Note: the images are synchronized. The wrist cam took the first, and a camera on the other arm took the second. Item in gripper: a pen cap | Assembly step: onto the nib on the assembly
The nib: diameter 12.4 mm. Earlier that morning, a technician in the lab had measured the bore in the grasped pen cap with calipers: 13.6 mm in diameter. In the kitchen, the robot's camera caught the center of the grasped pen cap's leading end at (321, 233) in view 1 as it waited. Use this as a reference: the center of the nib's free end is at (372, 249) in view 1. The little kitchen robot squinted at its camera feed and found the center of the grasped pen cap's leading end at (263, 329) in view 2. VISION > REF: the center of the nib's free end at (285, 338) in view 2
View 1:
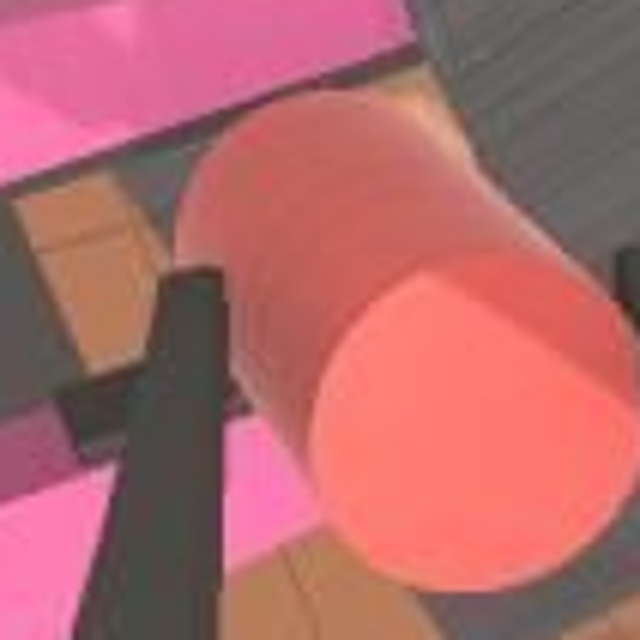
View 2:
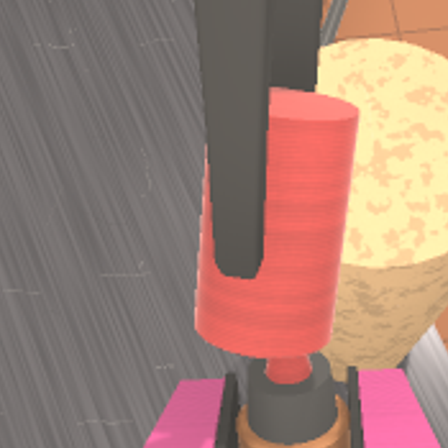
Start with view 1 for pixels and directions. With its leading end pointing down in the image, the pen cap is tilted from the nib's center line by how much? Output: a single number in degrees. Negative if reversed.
-6

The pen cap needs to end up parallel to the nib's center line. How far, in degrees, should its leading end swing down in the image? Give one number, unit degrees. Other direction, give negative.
6

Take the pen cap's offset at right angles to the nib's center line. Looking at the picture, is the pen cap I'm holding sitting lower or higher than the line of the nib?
higher

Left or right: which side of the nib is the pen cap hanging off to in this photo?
left

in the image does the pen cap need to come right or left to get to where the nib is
right

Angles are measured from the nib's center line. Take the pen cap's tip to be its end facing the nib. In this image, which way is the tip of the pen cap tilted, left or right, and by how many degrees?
Left, 13 degrees

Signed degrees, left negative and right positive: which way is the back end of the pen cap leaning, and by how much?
+13°
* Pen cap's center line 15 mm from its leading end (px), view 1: (399, 325)
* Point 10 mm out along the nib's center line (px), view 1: (385, 291)
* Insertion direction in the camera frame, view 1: [-0.01, -0.11, 0.99]
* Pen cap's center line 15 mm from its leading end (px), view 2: (274, 215)
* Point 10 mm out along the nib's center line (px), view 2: (279, 272)
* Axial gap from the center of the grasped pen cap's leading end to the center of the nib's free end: 3.3 mm
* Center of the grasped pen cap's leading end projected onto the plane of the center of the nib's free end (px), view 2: (265, 350)
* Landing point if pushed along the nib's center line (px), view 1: (318, 220)

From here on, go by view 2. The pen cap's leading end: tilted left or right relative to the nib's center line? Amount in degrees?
10 deg left
